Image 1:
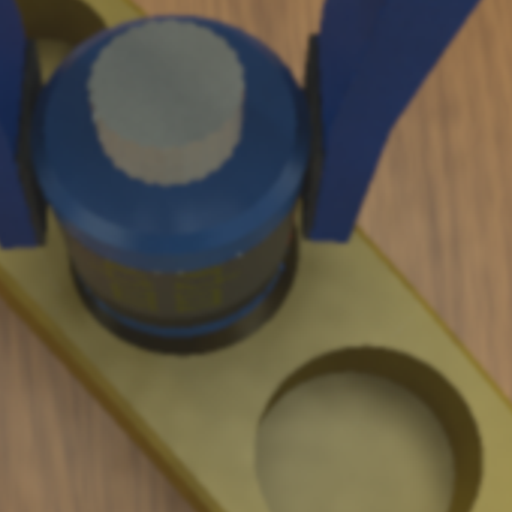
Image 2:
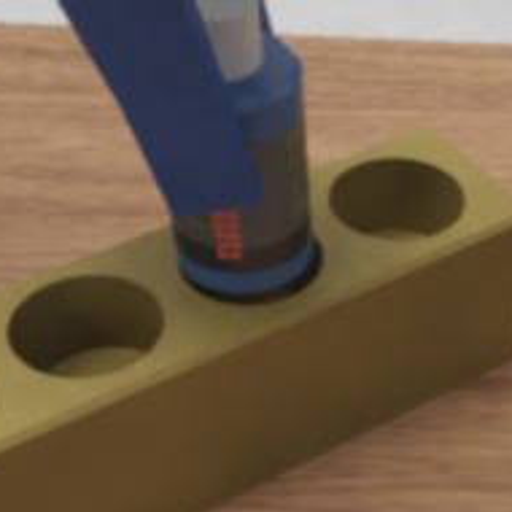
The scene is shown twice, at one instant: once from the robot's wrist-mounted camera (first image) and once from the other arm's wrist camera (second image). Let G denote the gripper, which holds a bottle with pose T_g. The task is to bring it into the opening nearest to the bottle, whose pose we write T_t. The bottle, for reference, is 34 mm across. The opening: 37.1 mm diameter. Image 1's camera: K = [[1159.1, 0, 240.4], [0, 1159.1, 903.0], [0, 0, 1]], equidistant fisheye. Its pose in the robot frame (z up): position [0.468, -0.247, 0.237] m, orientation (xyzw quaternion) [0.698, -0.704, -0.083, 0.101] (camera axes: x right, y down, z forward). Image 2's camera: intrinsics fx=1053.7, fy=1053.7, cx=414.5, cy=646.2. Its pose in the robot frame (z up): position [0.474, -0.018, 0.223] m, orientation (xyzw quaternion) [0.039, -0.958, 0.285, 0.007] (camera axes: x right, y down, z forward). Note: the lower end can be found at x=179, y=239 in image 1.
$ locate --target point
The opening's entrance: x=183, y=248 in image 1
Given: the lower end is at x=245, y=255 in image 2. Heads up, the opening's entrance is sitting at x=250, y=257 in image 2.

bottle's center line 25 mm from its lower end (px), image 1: x=175, y=188
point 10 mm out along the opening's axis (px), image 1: x=182, y=229
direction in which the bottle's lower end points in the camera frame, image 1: [-0.03, -0.26, 0.97]
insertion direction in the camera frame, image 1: [-0.03, -0.26, 0.97]
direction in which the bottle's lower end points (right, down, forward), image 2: [-0.04, 0.54, 0.84]
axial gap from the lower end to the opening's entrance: 0.0011 m
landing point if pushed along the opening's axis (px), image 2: x=245, y=258
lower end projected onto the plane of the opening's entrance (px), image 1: x=179, y=241
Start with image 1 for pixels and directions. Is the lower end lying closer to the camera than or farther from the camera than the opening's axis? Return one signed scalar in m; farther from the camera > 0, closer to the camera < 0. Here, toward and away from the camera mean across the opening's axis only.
0.0012
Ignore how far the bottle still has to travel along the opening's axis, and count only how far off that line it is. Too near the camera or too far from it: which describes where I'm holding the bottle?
Too far from it.
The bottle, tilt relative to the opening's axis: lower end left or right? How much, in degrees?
0°
